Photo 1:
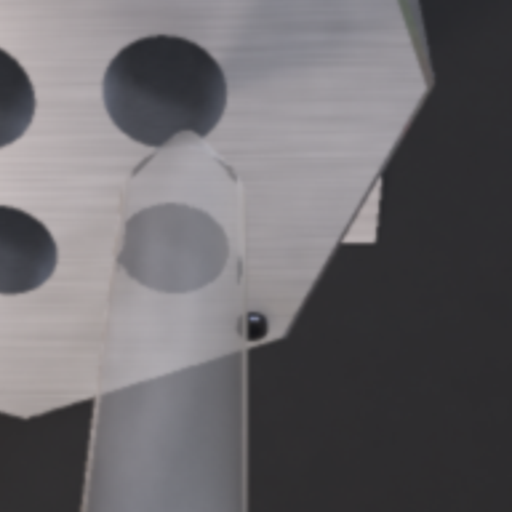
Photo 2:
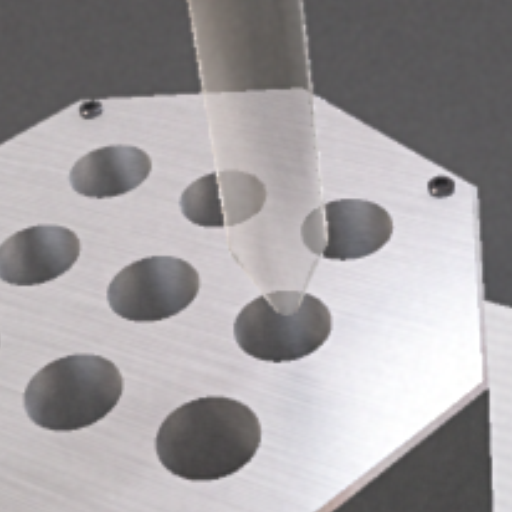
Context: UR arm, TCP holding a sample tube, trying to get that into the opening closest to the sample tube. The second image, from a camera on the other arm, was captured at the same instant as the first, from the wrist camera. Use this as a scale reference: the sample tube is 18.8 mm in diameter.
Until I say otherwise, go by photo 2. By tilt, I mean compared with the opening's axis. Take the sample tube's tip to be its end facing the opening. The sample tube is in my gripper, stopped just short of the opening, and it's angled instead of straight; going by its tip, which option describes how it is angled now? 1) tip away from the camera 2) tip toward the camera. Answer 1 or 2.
2

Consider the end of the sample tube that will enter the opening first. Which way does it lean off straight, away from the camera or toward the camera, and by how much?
Toward the camera, 2°

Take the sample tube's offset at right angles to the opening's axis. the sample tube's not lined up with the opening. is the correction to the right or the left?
to the left

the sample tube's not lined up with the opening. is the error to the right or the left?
to the right

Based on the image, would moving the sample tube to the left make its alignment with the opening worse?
No

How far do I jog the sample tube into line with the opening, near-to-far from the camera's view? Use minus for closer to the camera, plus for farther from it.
+4.6 mm
